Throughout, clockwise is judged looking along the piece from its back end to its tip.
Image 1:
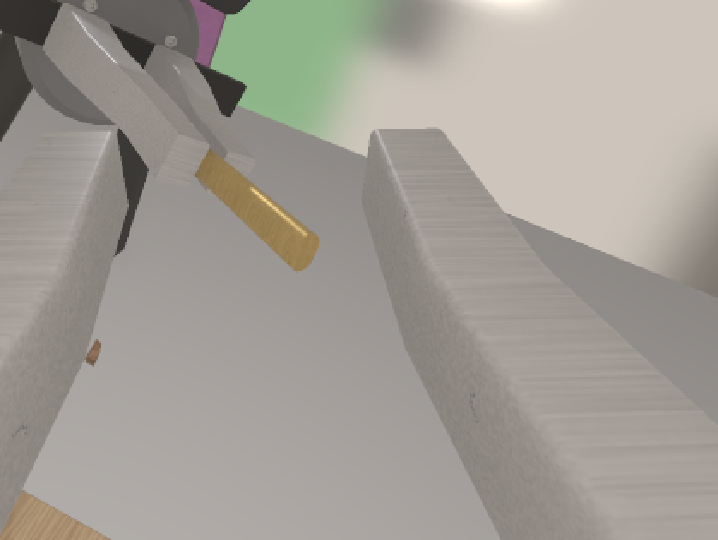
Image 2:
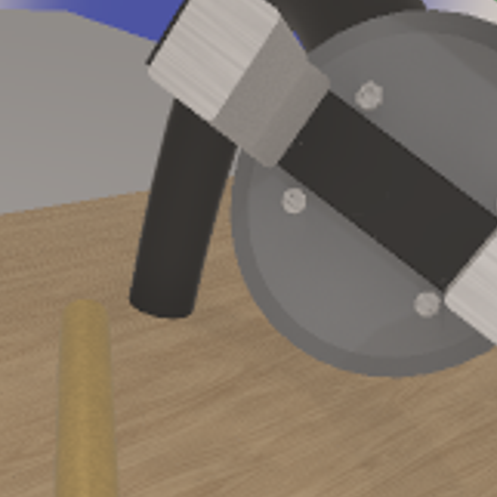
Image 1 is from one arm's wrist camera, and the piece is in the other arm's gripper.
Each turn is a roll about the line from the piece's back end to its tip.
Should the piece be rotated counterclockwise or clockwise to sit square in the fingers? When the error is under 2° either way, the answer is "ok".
Counterclockwise
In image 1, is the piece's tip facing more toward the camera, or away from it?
Toward
